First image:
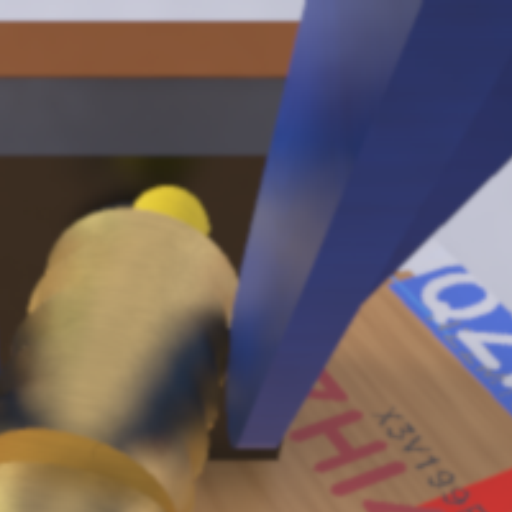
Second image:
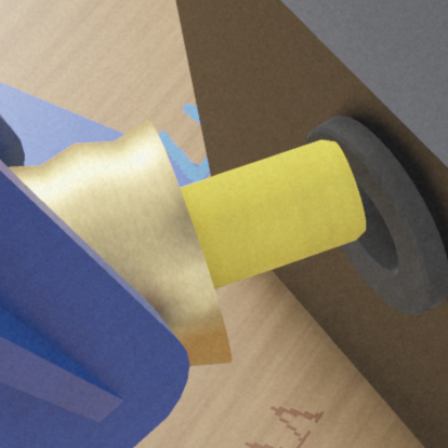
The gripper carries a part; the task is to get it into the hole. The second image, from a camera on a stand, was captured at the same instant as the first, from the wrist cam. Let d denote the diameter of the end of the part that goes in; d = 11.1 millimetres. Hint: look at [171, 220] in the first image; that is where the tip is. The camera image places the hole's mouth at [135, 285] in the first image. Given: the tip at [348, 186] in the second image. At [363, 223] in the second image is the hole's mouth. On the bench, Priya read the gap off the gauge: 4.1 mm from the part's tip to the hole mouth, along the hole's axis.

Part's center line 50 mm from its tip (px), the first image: [78, 487]
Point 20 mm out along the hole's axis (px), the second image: [213, 311]
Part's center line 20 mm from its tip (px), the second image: [167, 248]
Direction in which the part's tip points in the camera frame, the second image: [0.93, -0.31, 0.20]
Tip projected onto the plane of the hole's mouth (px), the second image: [380, 168]
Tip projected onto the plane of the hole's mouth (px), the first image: [170, 202]
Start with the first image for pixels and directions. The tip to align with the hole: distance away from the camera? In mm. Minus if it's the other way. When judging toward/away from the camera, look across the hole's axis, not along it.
+13.7
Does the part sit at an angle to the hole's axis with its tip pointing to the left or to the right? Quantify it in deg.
Right, 14°
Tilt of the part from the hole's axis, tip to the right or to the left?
Right
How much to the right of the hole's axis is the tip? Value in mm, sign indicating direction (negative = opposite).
+5.8
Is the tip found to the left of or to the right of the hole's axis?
Right
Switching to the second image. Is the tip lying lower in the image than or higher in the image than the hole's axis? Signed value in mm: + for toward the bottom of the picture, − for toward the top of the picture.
-4.3
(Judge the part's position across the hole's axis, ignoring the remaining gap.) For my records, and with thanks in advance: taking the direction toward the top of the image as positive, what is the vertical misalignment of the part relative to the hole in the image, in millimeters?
+4.3 mm
